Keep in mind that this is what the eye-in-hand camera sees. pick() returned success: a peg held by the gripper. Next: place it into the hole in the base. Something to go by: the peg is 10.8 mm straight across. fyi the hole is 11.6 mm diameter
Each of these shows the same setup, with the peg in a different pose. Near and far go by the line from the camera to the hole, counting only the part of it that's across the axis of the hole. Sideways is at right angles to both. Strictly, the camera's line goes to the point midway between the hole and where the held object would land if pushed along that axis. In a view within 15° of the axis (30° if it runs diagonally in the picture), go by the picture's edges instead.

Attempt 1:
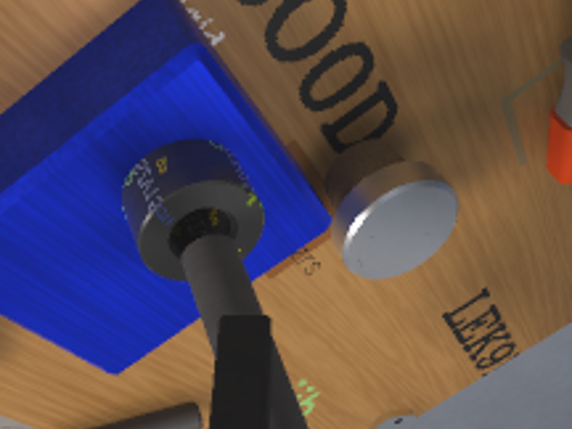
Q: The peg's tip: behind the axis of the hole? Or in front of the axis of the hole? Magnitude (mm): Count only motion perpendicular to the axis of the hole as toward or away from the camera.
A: behind, 2 mm
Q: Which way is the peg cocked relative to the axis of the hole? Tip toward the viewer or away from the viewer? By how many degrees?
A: toward, 7 degrees
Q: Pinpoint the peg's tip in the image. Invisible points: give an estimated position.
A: (207, 248)
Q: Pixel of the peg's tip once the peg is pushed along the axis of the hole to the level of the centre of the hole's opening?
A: (204, 241)

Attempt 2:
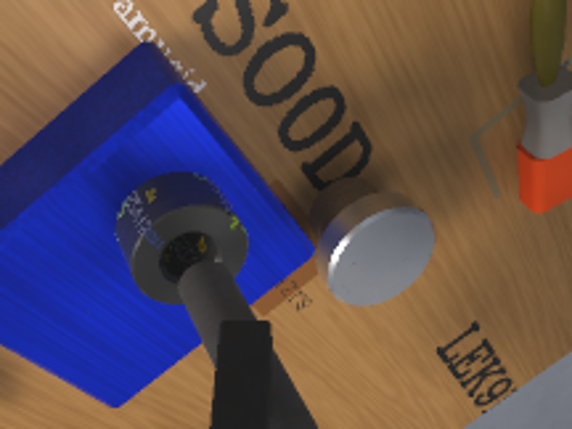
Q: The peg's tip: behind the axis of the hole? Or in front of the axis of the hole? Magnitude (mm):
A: 0 mm
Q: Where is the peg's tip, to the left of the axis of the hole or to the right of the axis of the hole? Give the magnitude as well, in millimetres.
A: 0 mm
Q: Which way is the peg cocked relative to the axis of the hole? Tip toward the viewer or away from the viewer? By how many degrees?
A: 0 degrees
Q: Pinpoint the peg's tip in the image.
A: (202, 278)
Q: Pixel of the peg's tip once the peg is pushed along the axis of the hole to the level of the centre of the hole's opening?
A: (191, 258)

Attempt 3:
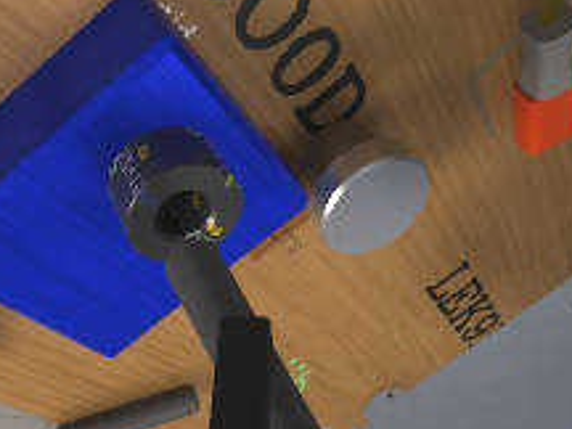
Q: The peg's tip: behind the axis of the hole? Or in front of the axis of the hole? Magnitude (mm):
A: in front, 3 mm
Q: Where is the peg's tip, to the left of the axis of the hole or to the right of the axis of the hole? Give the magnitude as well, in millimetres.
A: left, 3 mm
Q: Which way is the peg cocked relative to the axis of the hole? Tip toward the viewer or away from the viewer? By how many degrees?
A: toward, 8 degrees
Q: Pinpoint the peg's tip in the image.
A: (188, 255)
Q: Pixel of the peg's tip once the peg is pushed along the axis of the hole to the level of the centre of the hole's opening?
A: (168, 214)

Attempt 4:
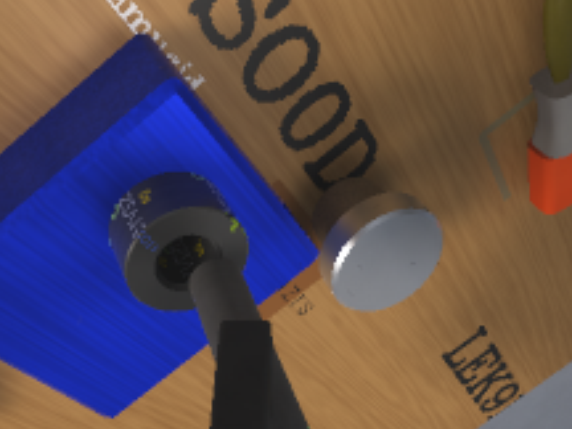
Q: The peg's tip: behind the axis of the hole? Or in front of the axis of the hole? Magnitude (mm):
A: behind, 5 mm
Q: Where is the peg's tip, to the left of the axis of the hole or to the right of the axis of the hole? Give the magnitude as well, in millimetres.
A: right, 3 mm
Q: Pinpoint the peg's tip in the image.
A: (214, 276)
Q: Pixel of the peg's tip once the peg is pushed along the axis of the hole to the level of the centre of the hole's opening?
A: (213, 274)

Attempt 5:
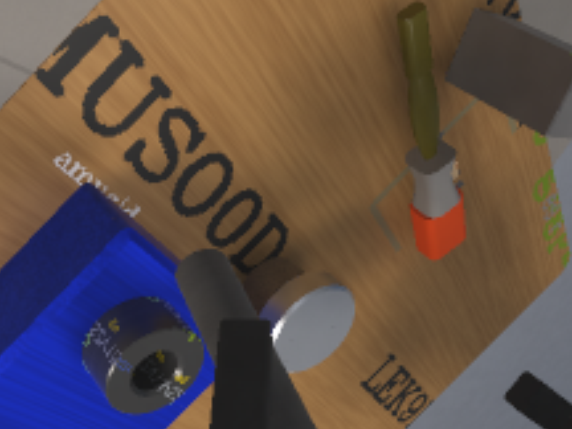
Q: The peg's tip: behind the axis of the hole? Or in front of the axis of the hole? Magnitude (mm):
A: in front, 26 mm
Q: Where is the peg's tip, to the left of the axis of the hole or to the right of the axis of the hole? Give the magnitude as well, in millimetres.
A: right, 21 mm
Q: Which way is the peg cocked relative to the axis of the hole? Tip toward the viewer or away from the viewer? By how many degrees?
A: toward, 2 degrees
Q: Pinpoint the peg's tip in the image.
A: (199, 265)
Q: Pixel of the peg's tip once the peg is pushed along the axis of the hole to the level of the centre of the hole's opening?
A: (181, 245)

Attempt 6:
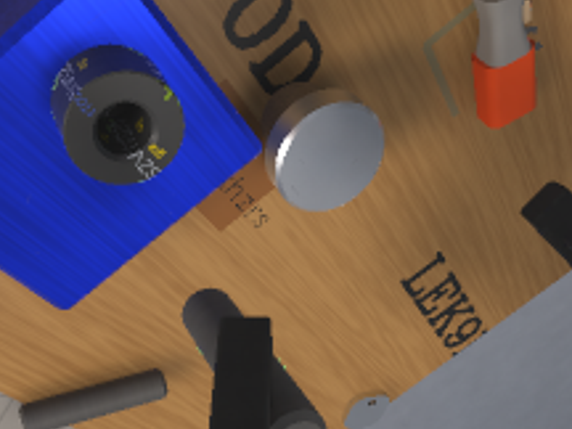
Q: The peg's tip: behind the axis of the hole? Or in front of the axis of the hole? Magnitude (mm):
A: behind, 25 mm
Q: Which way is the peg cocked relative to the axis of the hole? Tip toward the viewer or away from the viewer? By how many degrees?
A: away, 14 degrees
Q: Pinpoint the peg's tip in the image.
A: (205, 309)
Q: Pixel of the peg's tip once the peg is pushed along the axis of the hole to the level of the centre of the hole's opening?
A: (163, 226)

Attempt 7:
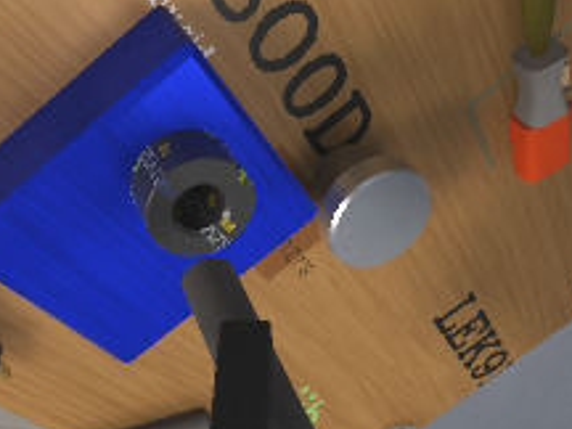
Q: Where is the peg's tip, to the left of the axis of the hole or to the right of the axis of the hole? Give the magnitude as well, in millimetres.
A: left, 6 mm
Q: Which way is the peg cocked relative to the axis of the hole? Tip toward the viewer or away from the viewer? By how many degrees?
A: toward, 1 degree
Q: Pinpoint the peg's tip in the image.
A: (206, 274)
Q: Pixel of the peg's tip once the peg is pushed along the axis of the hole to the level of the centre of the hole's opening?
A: (176, 217)
